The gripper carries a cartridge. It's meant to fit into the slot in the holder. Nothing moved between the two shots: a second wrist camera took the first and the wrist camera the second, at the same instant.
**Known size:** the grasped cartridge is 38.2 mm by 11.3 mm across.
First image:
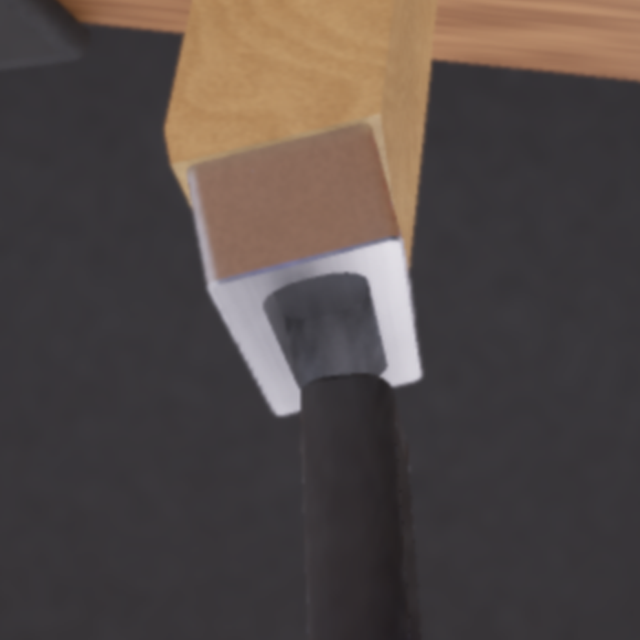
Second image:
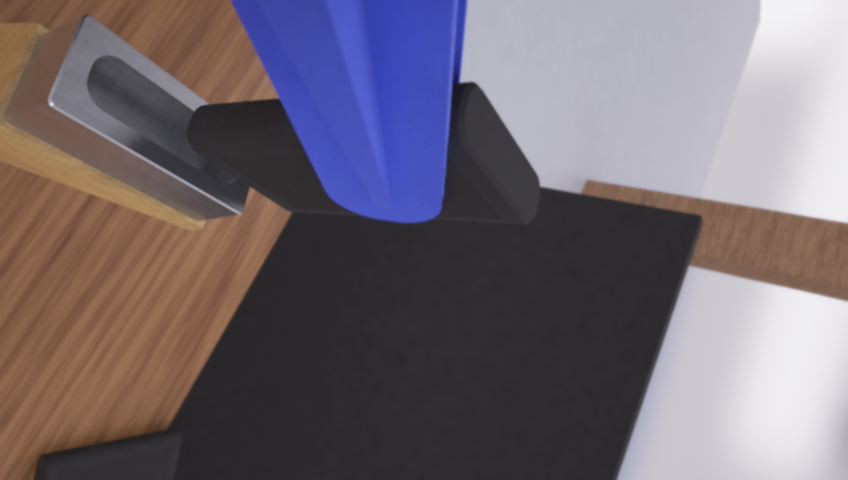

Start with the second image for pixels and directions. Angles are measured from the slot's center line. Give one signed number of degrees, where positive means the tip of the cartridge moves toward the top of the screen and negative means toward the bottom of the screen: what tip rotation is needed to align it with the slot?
-8

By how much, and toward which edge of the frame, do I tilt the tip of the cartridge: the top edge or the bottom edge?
8° toward the bottom edge

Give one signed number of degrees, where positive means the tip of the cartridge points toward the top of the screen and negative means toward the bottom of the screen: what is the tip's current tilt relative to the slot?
8

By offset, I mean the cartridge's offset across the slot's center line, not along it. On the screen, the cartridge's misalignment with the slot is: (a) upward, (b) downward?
(b) downward

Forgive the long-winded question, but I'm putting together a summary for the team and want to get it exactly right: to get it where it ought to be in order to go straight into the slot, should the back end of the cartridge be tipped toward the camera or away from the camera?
Away

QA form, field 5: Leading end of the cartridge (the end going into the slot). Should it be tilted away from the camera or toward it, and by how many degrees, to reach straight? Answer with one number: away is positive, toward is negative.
-6°

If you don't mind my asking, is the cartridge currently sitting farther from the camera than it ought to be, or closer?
farther

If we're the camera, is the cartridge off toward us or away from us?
away from us

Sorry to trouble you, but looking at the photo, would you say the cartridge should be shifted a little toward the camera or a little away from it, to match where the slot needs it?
toward
